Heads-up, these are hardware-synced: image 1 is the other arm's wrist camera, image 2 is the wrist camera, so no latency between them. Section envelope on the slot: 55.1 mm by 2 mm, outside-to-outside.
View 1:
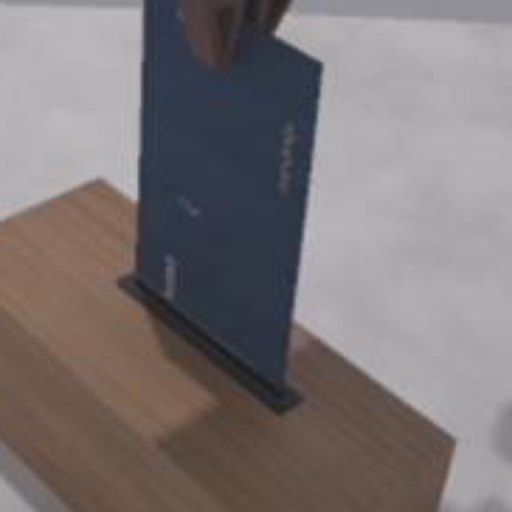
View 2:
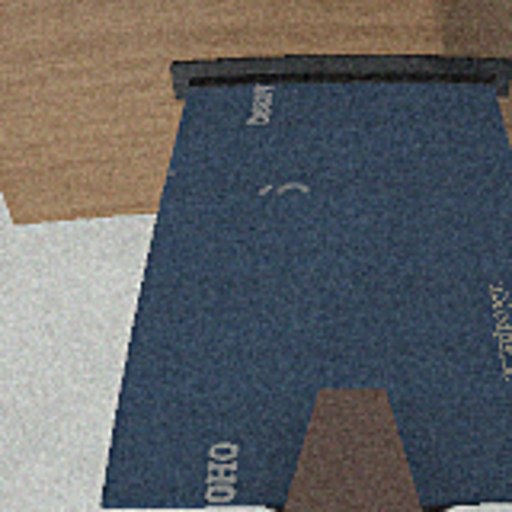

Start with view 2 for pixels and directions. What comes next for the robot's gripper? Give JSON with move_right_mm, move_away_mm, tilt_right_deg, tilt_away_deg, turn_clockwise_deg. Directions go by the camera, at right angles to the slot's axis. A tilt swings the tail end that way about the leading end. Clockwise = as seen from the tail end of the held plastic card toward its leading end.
{"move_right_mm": 0.1, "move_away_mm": 0.0, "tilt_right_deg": 0, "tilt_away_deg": 0, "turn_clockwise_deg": 0}
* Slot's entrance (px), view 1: (205, 336)
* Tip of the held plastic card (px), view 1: (206, 327)
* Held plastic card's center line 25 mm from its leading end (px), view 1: (212, 245)
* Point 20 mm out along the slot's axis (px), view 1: (210, 272)
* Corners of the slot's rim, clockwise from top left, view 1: (132, 282), (138, 279), (285, 394), (279, 398)
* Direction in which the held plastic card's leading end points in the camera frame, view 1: [-0.01, 0.85, 0.53]
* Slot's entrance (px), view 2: (341, 76)
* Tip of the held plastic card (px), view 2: (341, 84)
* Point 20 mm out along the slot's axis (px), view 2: (341, 136)
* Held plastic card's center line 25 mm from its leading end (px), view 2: (341, 164)
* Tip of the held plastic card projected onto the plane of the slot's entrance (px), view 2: (341, 76)
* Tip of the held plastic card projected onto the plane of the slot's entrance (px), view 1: (205, 336)
